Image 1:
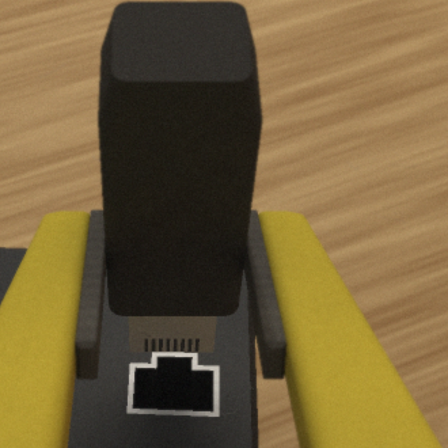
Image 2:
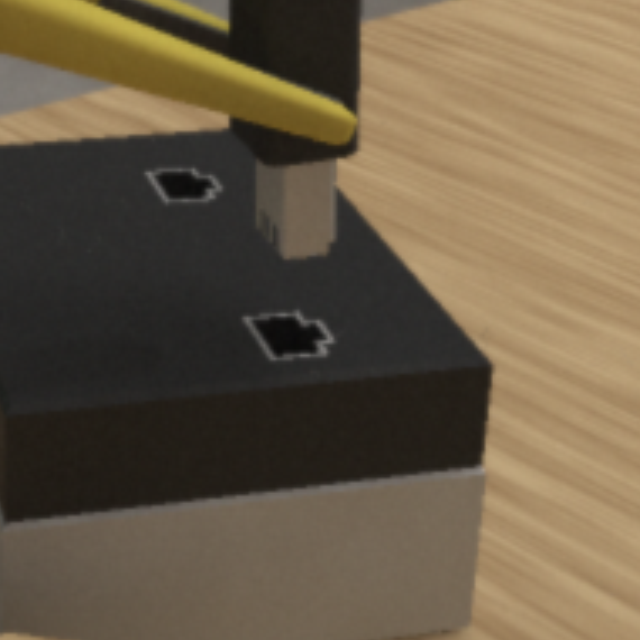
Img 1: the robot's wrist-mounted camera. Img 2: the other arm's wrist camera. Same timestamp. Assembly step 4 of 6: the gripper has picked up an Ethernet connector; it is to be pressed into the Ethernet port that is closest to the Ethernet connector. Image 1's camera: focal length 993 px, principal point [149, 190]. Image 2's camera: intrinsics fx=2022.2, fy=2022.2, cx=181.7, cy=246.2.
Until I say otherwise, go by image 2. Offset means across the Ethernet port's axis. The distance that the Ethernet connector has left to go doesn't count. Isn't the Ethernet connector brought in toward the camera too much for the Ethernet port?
No

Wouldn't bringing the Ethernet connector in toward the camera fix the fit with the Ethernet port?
Yes

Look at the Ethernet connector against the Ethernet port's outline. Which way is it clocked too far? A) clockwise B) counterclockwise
B

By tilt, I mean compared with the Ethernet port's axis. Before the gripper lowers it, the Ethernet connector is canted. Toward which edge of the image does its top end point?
Left
